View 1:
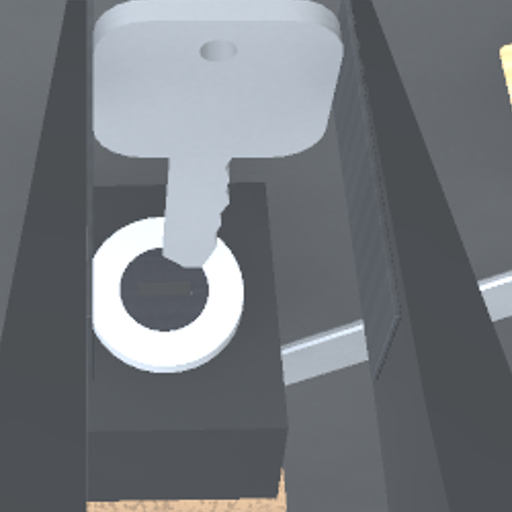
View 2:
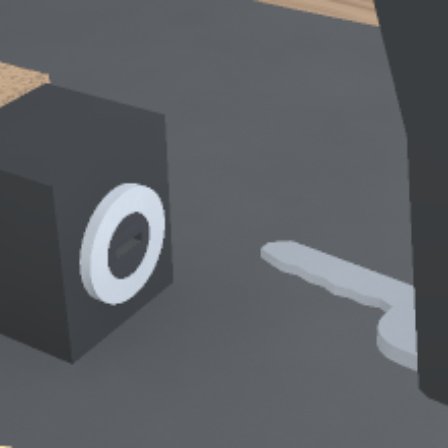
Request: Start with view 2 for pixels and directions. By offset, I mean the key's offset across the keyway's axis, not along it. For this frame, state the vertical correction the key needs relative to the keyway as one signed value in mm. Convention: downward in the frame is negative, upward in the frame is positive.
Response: -7.4 mm
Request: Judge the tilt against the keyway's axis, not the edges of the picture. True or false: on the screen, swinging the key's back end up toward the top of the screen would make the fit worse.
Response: False
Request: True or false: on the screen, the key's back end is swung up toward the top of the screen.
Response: False
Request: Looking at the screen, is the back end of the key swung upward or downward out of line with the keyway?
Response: downward
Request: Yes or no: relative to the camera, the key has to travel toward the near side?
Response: No
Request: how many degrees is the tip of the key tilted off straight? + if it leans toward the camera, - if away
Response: -2°
